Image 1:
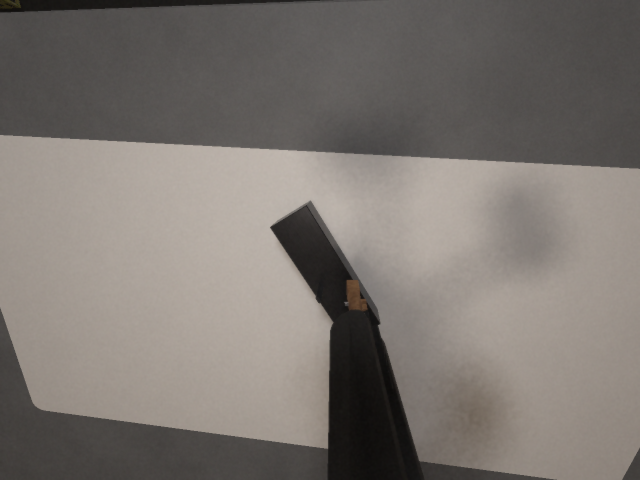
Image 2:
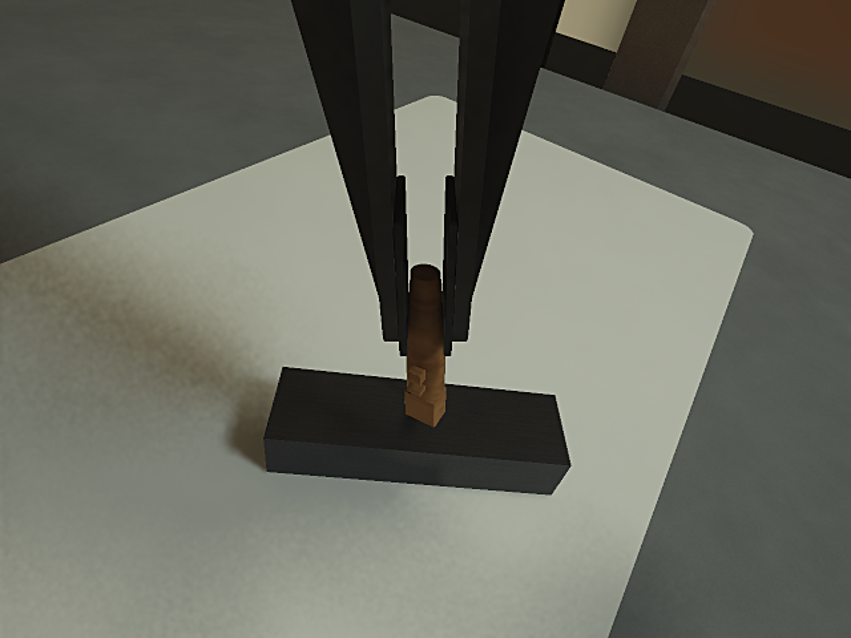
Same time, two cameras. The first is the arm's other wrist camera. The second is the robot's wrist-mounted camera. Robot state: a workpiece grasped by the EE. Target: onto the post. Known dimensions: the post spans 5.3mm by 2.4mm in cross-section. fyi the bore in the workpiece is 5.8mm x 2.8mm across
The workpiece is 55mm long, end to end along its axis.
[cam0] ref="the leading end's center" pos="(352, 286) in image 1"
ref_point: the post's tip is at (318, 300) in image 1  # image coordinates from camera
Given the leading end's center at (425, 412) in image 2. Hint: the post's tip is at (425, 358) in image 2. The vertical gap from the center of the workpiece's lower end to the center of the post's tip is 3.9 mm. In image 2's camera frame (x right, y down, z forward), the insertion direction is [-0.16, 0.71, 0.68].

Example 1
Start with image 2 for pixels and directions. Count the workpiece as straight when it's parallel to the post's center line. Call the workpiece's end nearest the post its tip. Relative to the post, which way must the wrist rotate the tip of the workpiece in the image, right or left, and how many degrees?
Left, 9 degrees
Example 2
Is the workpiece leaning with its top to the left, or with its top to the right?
Top to the left
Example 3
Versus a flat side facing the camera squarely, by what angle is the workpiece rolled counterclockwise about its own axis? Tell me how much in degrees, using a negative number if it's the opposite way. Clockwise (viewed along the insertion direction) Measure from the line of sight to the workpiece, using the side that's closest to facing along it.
-30
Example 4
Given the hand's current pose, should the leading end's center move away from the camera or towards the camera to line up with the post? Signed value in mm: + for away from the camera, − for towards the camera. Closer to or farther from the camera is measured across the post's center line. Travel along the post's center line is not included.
25.7
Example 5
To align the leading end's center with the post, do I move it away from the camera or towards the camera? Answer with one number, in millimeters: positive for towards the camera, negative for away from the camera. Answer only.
-25.7
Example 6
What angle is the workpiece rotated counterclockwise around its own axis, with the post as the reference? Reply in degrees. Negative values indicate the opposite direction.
-30
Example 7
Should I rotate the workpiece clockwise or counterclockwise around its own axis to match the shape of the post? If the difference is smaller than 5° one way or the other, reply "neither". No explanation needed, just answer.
Counterclockwise
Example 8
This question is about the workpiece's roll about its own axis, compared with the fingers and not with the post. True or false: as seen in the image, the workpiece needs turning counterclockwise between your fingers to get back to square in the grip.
True
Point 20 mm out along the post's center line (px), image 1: (314, 316)
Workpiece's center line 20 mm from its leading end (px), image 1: (355, 306)
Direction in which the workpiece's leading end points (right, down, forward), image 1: [0.02, -0.43, 0.90]
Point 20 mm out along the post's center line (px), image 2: (434, 317)
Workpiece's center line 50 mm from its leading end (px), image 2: (425, 287)
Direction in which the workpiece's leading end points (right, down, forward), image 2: [0.00, 0.73, 0.68]
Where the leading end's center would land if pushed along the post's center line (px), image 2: (423, 419)
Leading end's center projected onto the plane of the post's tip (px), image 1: (352, 283)
